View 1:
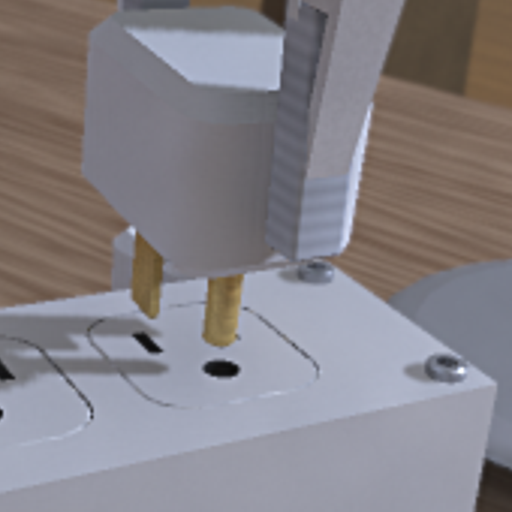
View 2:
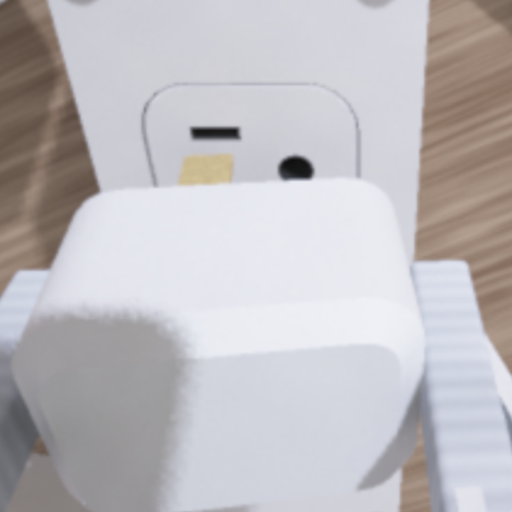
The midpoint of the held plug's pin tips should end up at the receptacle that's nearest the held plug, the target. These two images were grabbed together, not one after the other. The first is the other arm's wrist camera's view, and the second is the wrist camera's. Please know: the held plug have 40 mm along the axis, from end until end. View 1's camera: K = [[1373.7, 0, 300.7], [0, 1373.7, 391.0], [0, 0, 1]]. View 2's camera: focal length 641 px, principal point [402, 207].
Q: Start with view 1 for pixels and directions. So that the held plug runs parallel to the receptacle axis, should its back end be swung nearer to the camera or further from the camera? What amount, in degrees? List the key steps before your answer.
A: Leading end at [199, 320]
30 mm back along its center line: [221, 123]
If it were straight, that would be at [213, 117]
The difference has a component of 4.7 px nearer to the camera
At about 2.3 px/mm, that's 4.7 / 2.3 = 2.0 mm
Its back end leans asin(2.0 / 30) = 4° that way, so its leading end points further from the camera
Answer: Further, 4°

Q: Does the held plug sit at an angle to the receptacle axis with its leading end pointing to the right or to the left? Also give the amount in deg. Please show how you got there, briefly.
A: Leading end at [199, 320]
30 mm back along its center line: [221, 123]
If it were straight, that would be at [213, 117]
The difference has a component of 8.2 px to the right
At about 7.57 px/mm, that's 8.2 / 7.57 = 1.1 mm
Its back end leans asin(1.1 / 30) = 2° that way, so its leading end points to the left
Answer: Left, 2°

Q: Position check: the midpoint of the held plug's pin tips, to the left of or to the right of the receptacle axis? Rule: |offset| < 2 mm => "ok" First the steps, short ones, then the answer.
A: Leading end at [199, 320], receptacle at [202, 351]
Gap along the axis ≈ 5.1 mm
Pushed straight in, it lands at [197, 351]
Its miss has a component of 4.9 px to the left
Scale that way ≈ 6.9 px/mm
Offset = 4.9 / 6.9 = 0.7 mm
Answer: ok

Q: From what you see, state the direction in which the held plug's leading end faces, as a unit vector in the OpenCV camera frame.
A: [-0.14, 0.84, 0.53]

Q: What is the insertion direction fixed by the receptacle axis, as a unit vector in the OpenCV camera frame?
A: [-0.10, 0.88, 0.47]

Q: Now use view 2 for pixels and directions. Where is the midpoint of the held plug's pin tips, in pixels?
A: [252, 194]

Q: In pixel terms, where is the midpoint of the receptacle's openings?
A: [256, 171]

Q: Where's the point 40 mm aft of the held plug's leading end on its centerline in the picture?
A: [237, 433]

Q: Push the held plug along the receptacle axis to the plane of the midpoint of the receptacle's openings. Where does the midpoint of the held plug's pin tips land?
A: [256, 175]
